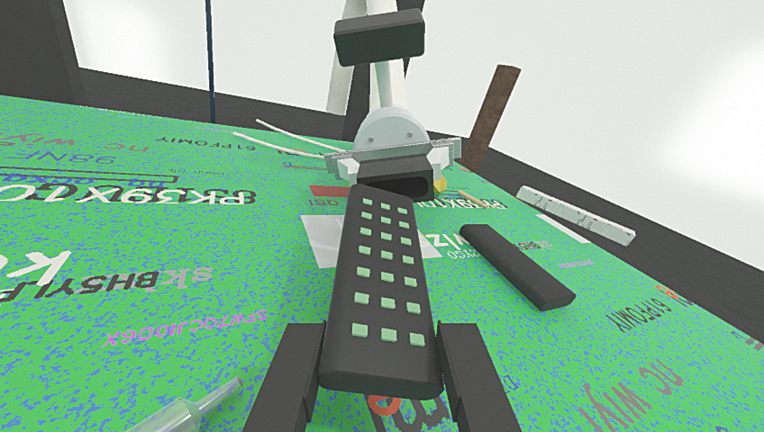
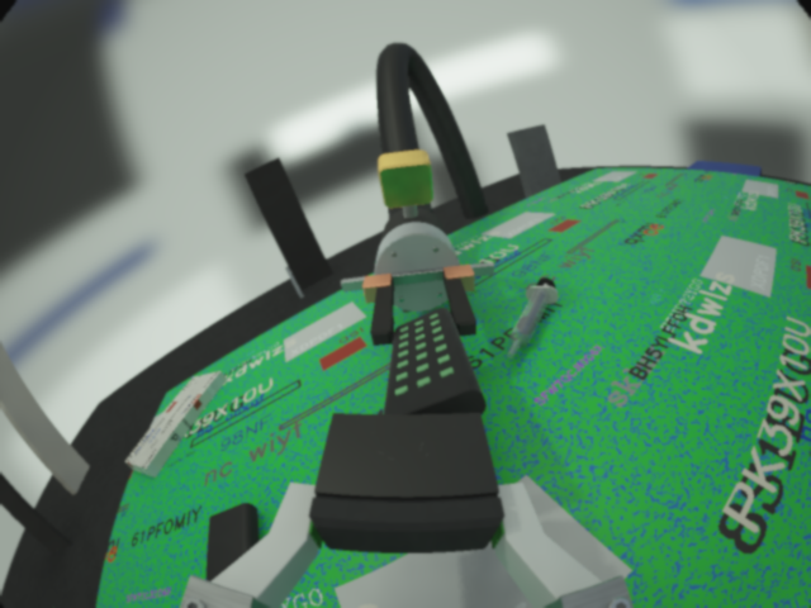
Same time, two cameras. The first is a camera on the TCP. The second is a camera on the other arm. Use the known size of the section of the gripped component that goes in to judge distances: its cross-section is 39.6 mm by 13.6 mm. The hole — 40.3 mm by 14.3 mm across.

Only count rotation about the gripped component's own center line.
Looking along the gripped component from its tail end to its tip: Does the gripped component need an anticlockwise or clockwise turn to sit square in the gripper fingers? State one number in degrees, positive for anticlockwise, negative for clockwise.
18.1
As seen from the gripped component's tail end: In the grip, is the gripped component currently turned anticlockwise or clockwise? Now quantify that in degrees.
clockwise, 18.1 degrees
